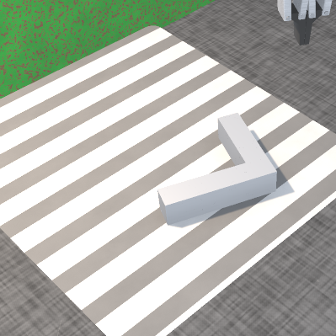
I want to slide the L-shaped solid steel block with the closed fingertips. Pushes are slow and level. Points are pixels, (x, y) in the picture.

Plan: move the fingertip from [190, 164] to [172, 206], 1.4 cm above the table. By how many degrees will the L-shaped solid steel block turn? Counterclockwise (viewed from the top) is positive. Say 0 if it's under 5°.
14
